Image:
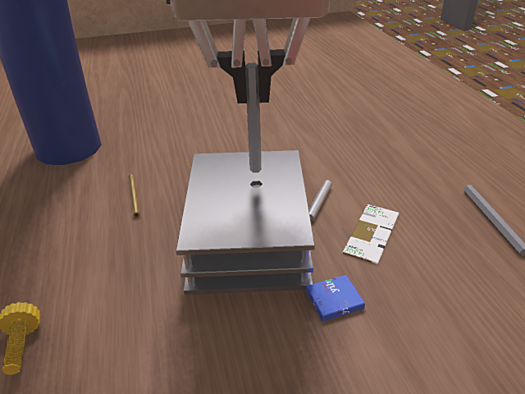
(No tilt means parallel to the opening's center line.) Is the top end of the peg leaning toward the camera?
Yes
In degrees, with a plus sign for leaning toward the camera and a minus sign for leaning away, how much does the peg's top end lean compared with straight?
+3°
